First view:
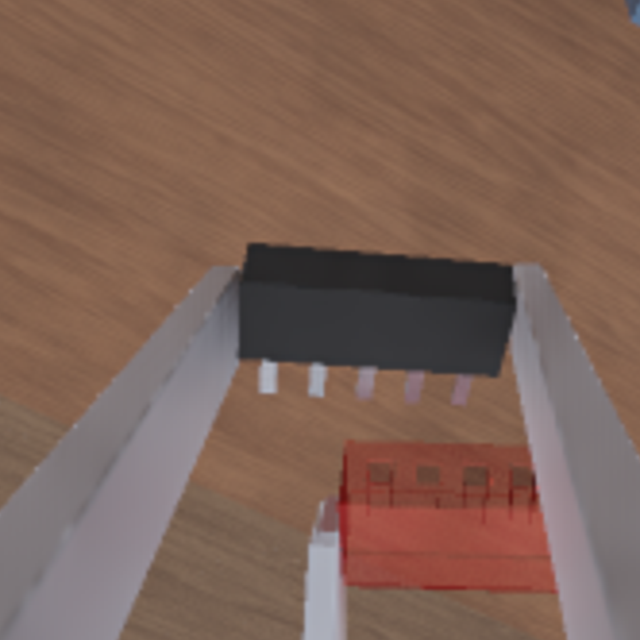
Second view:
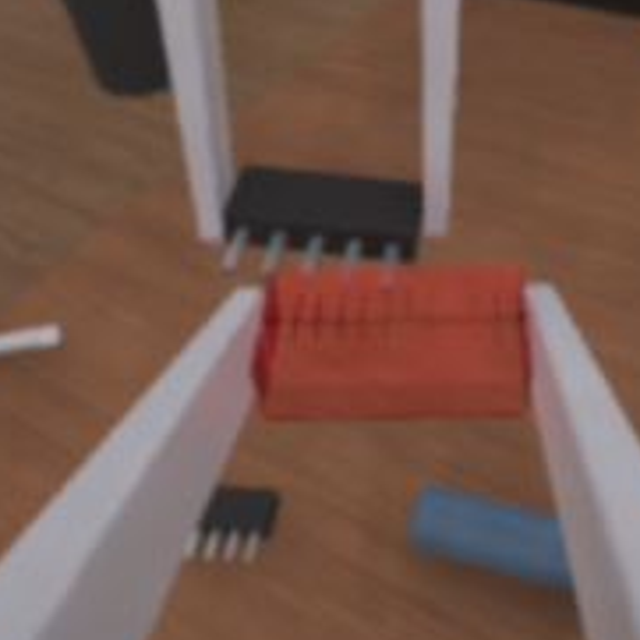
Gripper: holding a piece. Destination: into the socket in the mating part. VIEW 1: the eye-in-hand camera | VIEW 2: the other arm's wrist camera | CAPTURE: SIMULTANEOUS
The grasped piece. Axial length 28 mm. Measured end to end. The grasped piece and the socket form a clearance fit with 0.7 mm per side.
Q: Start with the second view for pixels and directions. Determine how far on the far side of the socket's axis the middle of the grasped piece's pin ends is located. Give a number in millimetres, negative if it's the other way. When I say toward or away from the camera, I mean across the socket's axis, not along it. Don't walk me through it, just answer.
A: 10.6
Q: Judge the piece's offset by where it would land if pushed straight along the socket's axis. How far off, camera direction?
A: 10.6 mm too far from the camera.
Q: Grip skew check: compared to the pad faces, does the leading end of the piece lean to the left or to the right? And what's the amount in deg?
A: left, 8 degrees
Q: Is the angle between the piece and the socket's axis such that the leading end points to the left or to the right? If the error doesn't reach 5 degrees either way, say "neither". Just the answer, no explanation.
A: left
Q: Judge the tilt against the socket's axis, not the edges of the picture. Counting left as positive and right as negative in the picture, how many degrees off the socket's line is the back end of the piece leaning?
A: -7°
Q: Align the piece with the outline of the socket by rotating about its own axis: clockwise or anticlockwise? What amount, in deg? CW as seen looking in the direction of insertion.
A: clockwise, 3 degrees
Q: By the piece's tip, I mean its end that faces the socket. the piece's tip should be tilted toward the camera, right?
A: yes
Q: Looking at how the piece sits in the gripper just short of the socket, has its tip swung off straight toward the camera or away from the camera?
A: Its tip has swung 4° away from the camera.
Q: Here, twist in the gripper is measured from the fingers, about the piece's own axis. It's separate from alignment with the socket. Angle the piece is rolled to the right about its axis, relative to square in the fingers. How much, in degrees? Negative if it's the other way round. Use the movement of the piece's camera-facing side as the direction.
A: 2
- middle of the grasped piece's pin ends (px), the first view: (364, 393)
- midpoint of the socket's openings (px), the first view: (476, 473)
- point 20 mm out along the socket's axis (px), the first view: (482, 388)
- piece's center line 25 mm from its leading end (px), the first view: (379, 285)
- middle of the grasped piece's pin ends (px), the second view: (306, 280)
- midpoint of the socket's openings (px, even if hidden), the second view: (397, 289)
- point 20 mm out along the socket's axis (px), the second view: (400, 216)
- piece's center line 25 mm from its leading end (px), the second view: (332, 195)
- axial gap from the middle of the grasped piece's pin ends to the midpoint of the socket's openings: 9.9 mm
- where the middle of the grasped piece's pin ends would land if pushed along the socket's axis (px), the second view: (299, 318)
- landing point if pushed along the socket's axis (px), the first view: (365, 433)
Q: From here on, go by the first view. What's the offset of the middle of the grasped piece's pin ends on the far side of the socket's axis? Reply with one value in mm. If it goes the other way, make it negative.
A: 8.0
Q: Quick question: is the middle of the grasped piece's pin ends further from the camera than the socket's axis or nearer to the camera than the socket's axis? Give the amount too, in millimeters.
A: further, 8.0 mm
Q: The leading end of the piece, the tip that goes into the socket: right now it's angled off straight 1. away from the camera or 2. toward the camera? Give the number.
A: 1
